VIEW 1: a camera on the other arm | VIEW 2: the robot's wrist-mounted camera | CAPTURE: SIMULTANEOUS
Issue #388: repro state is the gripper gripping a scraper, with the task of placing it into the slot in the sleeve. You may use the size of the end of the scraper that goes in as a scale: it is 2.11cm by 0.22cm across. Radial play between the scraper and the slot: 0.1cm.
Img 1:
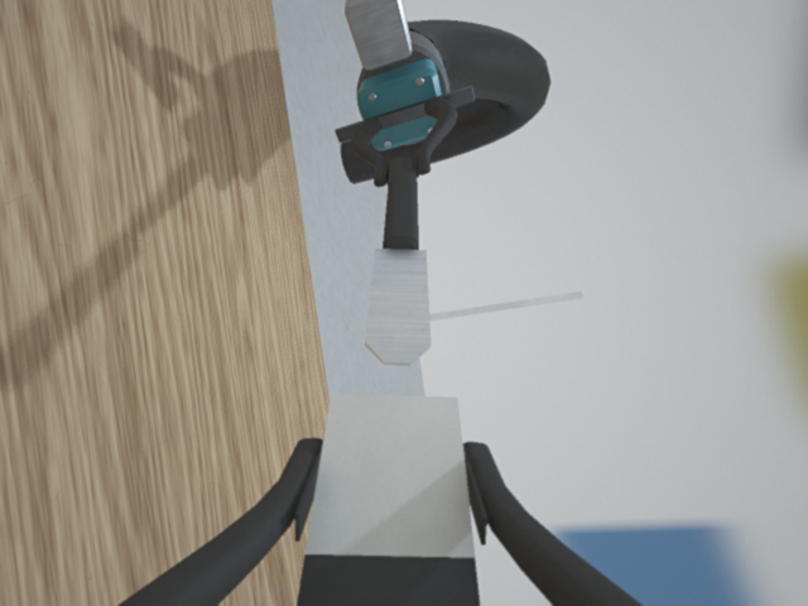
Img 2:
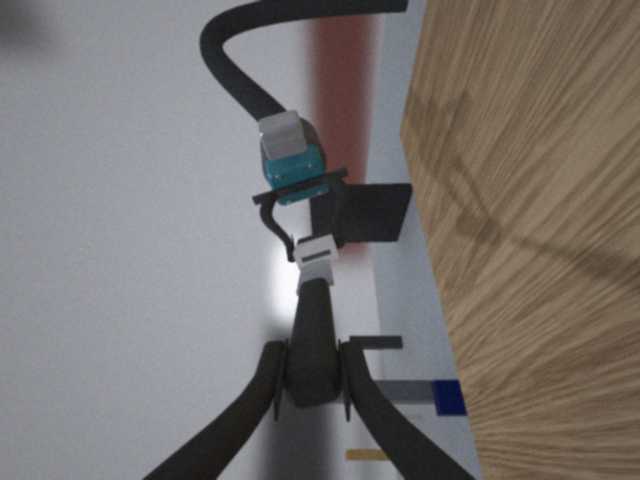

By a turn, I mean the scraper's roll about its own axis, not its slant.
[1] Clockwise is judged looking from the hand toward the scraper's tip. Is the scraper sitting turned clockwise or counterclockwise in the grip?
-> Counterclockwise
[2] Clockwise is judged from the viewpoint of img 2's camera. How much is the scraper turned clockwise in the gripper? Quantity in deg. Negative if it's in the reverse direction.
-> -18.2
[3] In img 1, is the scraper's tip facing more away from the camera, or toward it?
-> Toward
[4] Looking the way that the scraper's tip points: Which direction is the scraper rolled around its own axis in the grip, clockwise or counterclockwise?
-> Counterclockwise
